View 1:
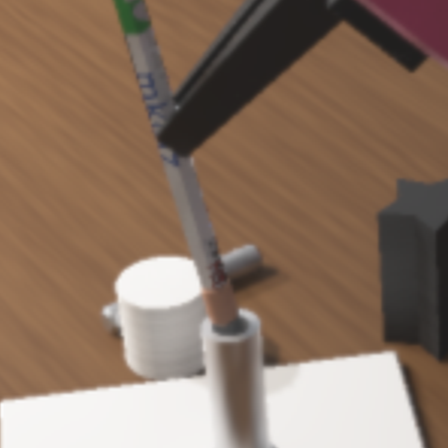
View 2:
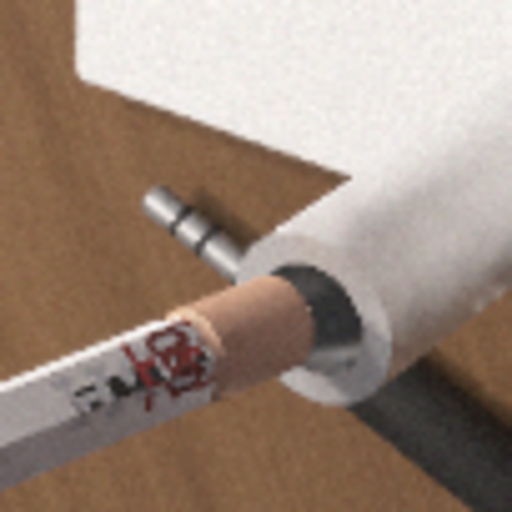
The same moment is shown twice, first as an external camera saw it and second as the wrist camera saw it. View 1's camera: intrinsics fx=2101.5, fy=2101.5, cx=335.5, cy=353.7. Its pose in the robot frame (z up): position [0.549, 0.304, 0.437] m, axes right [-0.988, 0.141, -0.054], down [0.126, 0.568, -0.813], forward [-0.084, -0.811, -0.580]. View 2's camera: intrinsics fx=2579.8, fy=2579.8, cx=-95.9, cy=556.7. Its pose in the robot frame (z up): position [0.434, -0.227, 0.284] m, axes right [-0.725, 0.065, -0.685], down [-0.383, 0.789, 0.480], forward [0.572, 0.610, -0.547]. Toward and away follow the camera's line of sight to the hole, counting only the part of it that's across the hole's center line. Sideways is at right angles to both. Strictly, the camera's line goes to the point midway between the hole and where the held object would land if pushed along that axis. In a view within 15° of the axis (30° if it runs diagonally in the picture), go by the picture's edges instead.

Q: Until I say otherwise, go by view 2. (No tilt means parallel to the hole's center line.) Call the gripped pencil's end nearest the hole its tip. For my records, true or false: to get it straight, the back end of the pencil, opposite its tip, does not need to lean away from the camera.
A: True
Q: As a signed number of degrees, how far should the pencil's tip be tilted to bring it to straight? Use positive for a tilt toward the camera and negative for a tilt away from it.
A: -2.7°
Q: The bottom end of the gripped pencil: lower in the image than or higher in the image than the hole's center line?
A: Higher
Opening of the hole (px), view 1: (230, 325)
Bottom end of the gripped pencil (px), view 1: (225, 319)
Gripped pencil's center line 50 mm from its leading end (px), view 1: (170, 138)
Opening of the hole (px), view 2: (311, 319)
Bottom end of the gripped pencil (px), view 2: (287, 318)
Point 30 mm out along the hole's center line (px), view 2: (53, 505)
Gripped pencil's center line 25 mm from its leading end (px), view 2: (32, 423)
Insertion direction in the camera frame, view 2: [0.69, -0.48, 0.55]
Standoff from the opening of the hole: 1.6 mm
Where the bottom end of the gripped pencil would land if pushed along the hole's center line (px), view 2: (300, 309)
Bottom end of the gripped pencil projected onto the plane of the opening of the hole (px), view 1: (226, 324)
